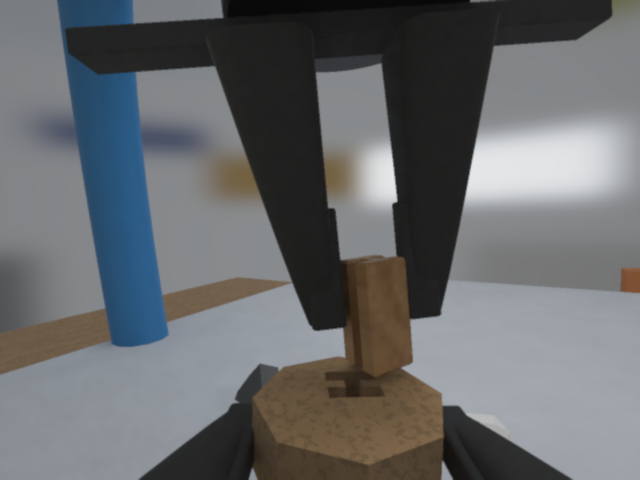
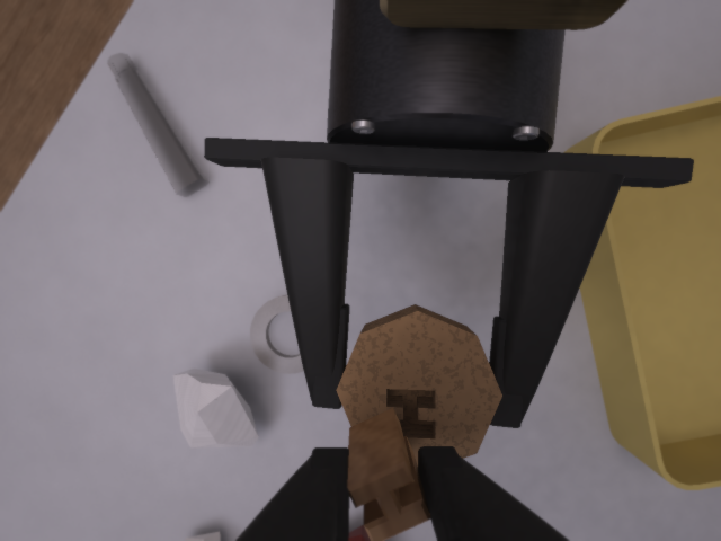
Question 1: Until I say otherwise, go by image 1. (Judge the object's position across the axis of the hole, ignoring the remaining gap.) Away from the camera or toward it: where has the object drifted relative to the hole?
Away from it

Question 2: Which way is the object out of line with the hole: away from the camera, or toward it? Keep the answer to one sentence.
It is out of line away from the camera.

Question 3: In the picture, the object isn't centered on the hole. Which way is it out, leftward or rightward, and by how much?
Rightward, 6.1 mm

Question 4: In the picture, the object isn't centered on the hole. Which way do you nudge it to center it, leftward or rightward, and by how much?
Leftward, 6.1 mm

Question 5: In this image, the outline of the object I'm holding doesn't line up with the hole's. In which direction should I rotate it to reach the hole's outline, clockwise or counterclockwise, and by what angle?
Clockwise, 25°.

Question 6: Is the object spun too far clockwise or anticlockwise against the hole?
anticlockwise

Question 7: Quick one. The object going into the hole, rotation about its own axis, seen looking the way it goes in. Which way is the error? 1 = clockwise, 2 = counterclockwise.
2

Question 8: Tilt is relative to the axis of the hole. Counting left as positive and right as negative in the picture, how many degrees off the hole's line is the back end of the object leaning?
6°

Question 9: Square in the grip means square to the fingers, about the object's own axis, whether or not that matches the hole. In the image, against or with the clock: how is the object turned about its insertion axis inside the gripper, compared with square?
against the clock
